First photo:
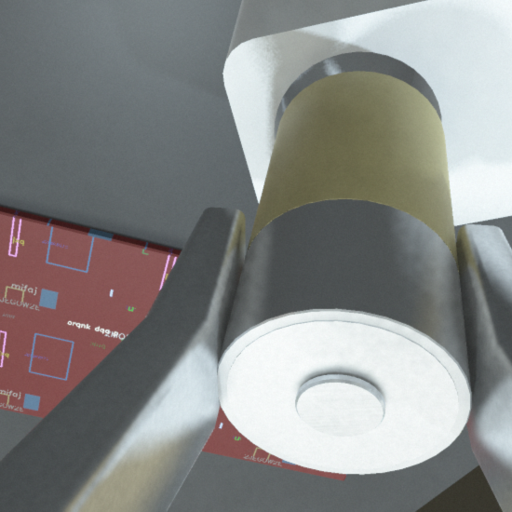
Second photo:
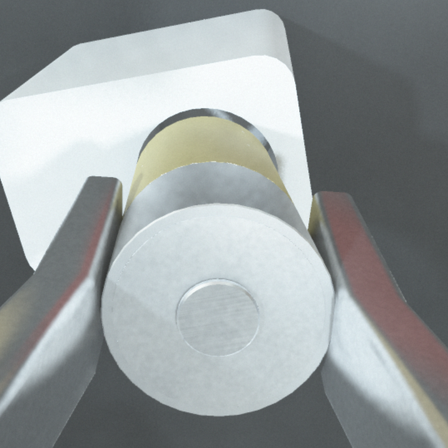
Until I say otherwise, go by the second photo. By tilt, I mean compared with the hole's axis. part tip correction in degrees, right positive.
5.2

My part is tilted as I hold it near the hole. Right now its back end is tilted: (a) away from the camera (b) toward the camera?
b
